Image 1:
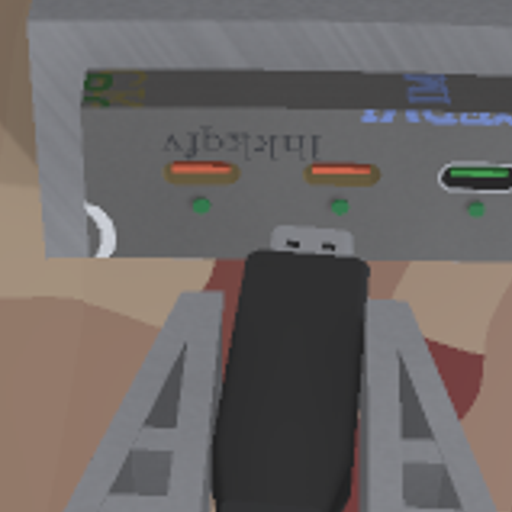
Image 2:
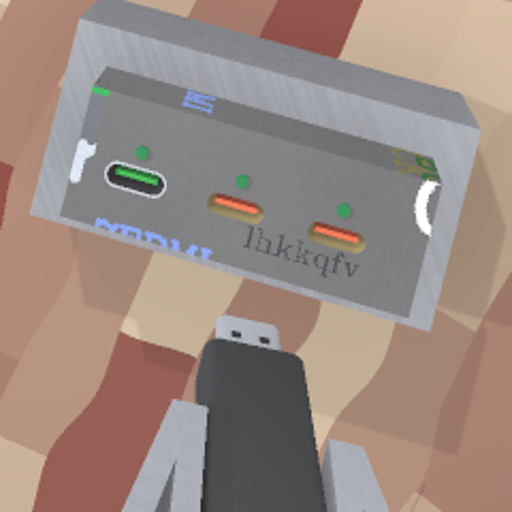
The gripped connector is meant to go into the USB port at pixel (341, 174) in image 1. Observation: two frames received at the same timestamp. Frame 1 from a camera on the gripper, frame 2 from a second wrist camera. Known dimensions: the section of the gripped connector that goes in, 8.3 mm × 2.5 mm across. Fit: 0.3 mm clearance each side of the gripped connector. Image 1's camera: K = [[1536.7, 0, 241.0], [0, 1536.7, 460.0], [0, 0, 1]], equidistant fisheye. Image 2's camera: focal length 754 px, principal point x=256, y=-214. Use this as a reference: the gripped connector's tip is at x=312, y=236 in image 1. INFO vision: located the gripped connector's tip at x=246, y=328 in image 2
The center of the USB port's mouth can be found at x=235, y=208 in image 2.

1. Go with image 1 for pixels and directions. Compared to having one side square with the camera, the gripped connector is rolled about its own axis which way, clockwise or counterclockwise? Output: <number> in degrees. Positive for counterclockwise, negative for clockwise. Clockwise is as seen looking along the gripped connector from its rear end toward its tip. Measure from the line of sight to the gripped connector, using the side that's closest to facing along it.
4
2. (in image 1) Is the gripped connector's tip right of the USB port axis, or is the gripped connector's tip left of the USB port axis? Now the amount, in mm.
left, 3.7 mm
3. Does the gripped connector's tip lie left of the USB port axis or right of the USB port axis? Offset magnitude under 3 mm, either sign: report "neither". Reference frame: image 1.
left
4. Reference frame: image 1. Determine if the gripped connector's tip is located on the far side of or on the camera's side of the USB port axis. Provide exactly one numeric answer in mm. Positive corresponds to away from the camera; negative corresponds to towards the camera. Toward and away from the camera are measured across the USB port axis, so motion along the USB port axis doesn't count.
-4.9
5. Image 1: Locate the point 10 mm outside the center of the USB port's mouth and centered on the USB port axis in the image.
x=347, y=225
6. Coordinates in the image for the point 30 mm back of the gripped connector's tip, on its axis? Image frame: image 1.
x=285, y=437
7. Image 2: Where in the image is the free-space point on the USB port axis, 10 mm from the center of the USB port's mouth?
x=229, y=247
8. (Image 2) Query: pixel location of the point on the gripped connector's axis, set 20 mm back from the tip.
x=256, y=470
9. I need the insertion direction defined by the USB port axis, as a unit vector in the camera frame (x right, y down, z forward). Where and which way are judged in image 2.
[0.05, 0.02, 1.00]
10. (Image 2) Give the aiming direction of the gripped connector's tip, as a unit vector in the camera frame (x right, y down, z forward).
[-0.06, -0.01, 1.00]
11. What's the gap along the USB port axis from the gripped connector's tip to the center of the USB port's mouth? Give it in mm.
18.2 mm
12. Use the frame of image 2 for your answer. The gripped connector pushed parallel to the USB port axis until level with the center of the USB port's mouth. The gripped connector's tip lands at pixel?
x=254, y=244
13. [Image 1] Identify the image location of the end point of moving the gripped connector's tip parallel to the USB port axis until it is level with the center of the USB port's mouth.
x=306, y=140
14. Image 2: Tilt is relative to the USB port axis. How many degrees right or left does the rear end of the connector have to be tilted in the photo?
7° left.
